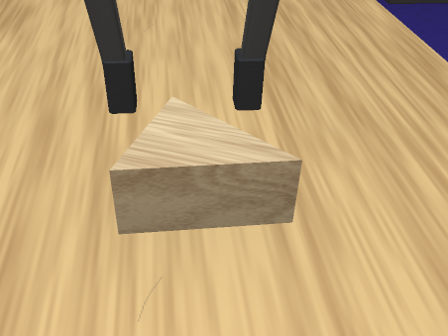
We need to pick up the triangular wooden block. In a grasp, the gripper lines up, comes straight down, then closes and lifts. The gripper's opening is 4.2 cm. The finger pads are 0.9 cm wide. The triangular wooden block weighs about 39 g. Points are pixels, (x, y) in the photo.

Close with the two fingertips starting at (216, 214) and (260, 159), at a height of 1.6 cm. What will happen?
It's held firmly, and lifts cleanly.
